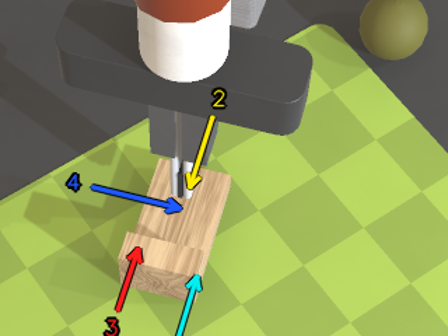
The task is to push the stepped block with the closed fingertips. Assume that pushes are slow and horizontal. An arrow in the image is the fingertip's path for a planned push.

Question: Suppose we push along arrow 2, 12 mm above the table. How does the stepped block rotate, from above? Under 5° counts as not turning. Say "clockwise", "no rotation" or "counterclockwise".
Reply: no rotation
